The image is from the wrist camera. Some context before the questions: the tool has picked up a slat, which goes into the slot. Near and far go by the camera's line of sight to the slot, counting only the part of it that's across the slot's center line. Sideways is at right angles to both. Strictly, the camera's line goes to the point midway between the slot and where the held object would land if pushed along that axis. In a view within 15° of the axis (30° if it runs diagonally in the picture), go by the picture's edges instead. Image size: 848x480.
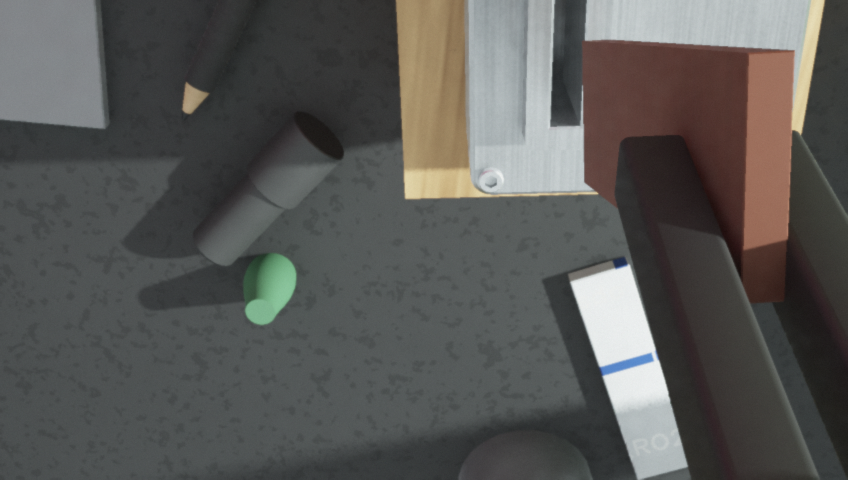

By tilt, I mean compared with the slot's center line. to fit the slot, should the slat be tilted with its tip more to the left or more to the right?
right

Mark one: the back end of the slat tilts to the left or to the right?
right

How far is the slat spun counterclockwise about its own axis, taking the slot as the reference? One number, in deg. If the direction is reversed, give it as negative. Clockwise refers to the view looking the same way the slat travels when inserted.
1

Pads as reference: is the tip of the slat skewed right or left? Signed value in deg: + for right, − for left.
-4

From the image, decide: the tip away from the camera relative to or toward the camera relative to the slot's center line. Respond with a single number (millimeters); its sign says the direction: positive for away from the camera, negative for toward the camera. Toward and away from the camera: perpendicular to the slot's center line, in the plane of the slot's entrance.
3.3

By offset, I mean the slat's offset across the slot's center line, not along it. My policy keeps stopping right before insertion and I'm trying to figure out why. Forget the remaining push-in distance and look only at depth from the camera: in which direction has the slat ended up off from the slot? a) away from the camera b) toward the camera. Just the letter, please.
a

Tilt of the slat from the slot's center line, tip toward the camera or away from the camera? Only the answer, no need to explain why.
away

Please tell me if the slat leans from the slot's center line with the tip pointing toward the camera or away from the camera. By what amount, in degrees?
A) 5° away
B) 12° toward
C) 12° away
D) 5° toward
C
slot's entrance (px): [568, 64]
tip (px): [595, 112]
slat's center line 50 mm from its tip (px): [662, 138]
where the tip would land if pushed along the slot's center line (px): [578, 73]
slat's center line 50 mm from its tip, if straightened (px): [640, 213]
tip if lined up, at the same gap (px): [584, 102]
